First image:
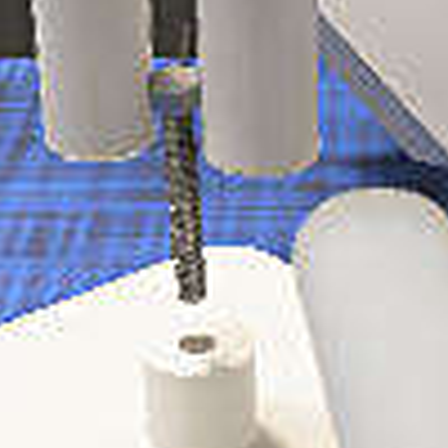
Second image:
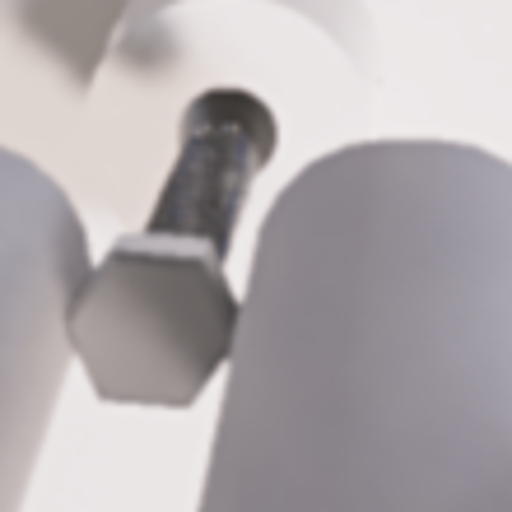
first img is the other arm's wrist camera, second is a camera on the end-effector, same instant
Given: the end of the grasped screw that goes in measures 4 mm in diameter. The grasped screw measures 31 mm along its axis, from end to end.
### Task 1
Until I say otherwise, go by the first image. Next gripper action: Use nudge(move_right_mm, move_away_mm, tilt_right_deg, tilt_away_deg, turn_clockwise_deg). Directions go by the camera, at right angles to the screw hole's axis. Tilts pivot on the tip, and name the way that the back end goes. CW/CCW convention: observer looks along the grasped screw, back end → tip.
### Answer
nudge(0.3, 0.7, 2, 5, 0)
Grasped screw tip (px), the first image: (192, 296)
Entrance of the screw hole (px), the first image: (197, 343)
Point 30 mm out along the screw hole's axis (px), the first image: (187, 126)
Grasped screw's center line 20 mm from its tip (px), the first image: (181, 157)
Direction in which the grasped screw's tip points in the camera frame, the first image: [0.08, 0.88, 0.47]
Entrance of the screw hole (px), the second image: (228, 134)
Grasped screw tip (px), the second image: (218, 163)
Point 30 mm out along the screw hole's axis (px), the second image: (171, 349)
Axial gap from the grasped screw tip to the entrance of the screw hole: 7.2 mm
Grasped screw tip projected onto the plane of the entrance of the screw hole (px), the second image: (229, 119)
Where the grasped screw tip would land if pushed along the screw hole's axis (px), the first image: (194, 346)
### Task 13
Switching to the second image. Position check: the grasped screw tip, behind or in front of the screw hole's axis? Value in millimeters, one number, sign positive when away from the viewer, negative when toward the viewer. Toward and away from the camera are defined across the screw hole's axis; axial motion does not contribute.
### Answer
-0.8
